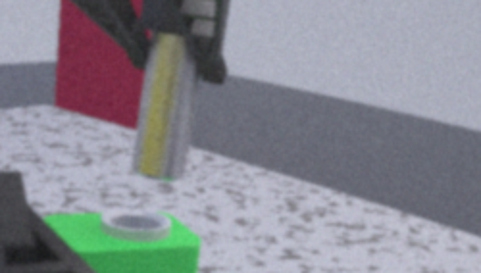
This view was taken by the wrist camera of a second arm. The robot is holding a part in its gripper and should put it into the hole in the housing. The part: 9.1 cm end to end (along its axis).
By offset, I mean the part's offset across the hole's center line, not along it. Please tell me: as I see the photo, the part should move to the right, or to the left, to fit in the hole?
To the left
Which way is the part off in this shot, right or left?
It's off to the right.
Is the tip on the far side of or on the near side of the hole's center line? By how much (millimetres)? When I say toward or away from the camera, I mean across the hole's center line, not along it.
Hard to tell from this view: somewhere between 11.0 mm to the near side and 0.0 mm. I'd look again from closer, or from another side.
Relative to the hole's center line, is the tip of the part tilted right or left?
Left
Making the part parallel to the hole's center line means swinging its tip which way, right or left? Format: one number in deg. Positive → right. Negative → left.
+4.3
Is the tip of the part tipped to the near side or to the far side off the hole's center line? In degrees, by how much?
3.1° to the near side
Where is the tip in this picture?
[156, 175]
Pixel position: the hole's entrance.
[136, 219]
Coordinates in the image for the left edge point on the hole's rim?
[109, 216]
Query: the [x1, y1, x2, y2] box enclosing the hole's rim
[109, 210, 162, 228]
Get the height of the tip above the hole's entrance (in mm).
20.4
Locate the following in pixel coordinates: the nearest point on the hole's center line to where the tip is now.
[140, 172]
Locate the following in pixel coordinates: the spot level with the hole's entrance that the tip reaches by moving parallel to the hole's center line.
[152, 222]
